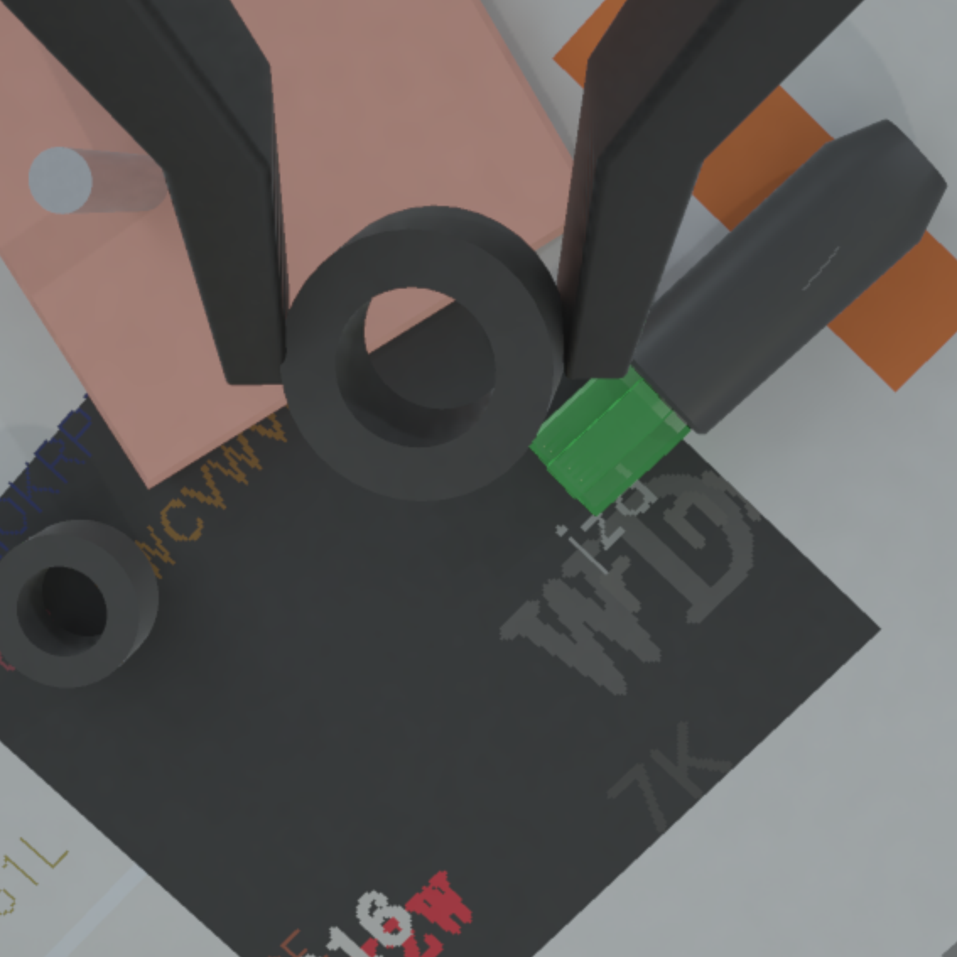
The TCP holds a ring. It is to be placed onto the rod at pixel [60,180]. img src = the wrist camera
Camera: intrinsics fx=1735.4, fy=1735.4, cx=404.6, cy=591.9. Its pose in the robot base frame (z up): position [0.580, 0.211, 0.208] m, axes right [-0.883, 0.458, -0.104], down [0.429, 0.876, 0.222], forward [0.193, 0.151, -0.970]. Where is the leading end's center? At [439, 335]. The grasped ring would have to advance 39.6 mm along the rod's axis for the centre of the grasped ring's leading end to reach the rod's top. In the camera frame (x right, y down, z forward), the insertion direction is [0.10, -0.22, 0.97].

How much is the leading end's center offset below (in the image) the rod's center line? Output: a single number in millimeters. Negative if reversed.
+11.5

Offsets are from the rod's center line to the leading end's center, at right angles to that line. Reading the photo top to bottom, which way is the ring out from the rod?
Toward the bottom

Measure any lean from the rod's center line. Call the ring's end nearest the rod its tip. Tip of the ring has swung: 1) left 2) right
2

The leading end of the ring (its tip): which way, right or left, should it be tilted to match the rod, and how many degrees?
Left, 5°

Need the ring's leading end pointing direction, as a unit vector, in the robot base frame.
[-0.14, -0.10, -0.98]

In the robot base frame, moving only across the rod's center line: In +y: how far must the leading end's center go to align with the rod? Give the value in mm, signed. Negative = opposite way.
-28.7

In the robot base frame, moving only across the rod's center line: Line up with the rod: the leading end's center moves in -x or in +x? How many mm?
+x, 30.4 mm

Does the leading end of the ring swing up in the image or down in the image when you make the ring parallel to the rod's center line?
Down

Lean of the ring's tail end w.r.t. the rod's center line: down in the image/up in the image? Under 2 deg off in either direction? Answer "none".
Down

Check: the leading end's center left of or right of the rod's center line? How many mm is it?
Right, 40.2 mm

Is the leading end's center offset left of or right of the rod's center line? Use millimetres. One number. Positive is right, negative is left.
+40.2

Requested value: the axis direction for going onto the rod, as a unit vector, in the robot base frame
[0.00, 0.00, -1.00]

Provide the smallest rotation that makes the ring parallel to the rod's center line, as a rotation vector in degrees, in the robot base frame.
[6, -8, 0]

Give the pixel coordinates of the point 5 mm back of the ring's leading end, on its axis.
[427, 351]

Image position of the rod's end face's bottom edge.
[61, 213]

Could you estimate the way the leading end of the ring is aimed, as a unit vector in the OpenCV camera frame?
[0.18, -0.37, 0.91]

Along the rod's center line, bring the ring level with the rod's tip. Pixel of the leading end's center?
[474, 303]

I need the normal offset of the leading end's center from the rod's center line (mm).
41.8 mm
